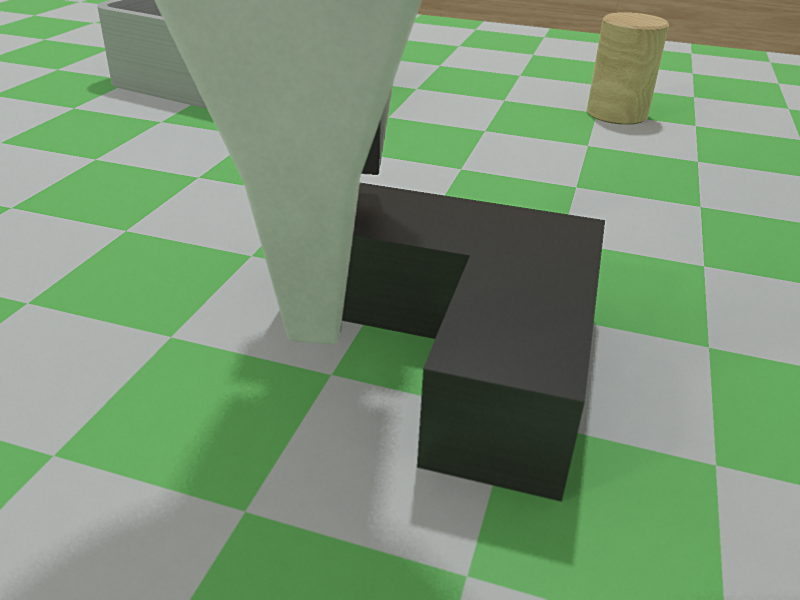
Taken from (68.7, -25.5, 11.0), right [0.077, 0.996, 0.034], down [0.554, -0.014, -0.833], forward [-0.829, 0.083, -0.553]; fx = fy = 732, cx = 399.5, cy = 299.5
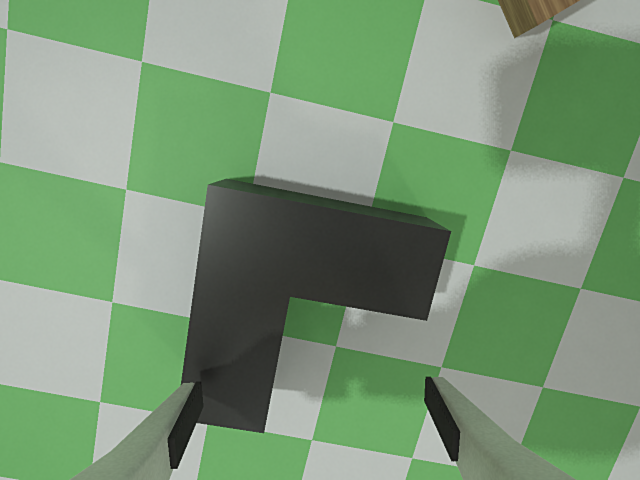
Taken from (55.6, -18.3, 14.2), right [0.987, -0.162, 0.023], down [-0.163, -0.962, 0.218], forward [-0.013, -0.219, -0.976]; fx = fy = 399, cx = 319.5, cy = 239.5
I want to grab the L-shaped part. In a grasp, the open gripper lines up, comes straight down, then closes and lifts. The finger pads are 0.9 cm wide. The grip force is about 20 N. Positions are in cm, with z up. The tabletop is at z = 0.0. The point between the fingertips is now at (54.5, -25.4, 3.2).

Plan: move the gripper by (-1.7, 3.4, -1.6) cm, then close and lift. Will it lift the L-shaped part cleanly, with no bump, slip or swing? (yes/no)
no
